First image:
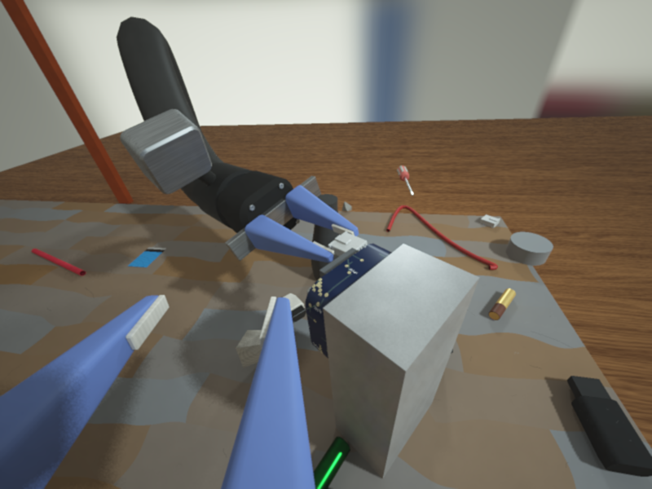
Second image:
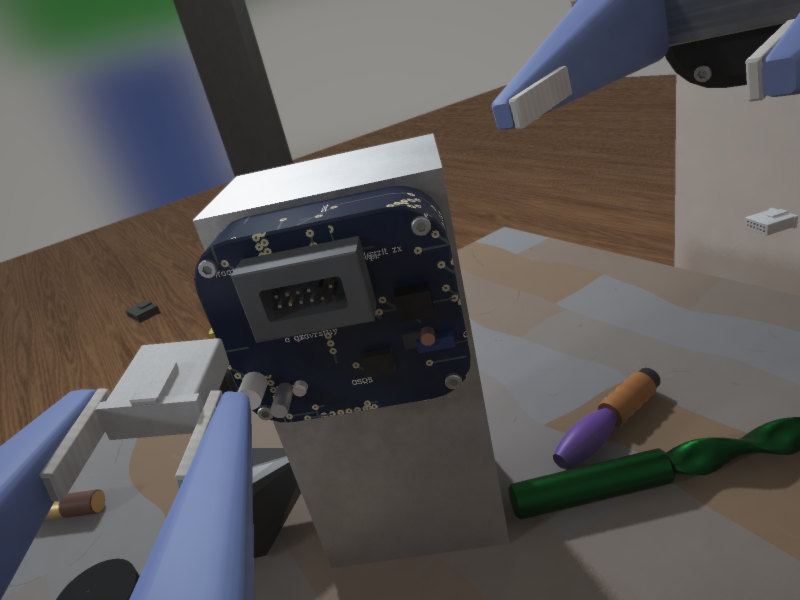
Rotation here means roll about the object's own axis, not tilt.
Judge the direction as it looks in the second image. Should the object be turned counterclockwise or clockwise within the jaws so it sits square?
clockwise
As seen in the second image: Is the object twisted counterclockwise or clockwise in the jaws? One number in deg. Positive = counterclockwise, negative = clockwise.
7
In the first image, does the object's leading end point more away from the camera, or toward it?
toward
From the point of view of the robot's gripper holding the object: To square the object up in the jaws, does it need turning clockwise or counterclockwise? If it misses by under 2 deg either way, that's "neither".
clockwise
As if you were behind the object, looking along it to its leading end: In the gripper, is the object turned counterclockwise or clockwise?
counterclockwise
